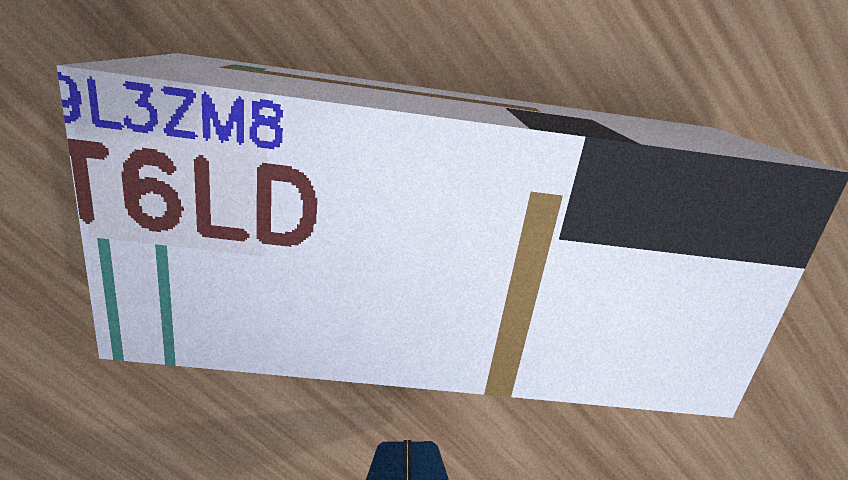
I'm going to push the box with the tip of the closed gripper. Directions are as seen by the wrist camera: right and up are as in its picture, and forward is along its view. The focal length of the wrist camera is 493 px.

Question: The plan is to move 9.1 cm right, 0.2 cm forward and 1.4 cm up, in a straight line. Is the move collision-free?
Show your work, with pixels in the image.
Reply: Path of the gripper's tip: [407, 448] to [786, 385]
Height above the table: 1.4 cm to 0.9 cm
Nothing is in the way.
Answer: Yes.
